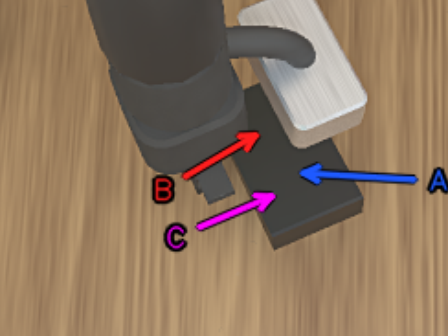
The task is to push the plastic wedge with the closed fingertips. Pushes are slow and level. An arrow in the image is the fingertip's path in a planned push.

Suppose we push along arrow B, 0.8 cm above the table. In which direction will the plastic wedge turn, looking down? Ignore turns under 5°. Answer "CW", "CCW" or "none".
CW
